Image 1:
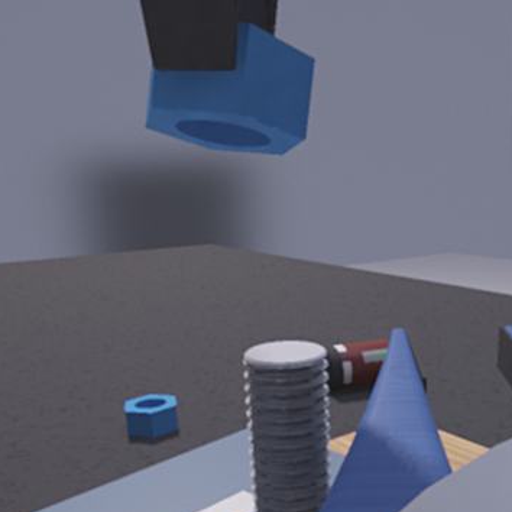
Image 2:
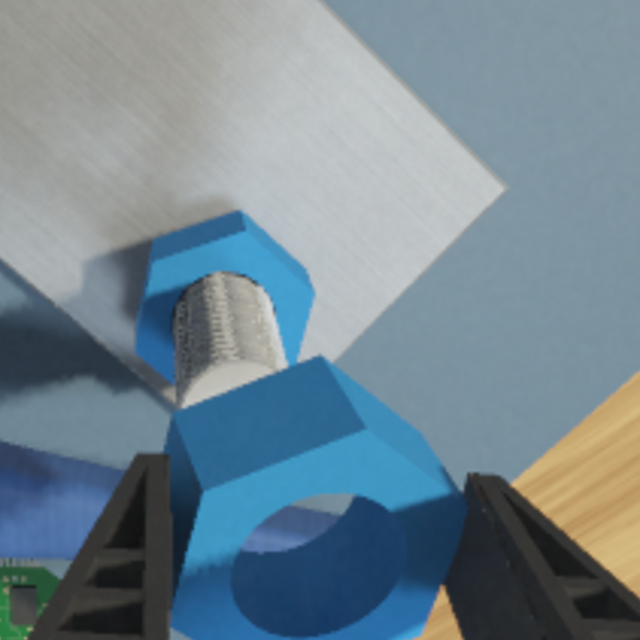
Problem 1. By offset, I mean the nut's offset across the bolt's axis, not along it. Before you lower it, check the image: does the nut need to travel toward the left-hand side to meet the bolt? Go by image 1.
No

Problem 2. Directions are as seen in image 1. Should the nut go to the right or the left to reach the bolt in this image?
The right

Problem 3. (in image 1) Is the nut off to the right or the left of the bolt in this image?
The left

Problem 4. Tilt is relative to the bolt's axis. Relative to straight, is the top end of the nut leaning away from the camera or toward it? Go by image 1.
It leans 10 degrees away from the camera.

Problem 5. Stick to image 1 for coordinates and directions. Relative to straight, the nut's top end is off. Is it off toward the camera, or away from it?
away

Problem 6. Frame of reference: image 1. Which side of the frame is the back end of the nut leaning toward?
Right

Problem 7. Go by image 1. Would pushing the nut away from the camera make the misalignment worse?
Yes

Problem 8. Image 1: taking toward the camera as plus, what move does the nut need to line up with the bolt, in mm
+3.7 mm
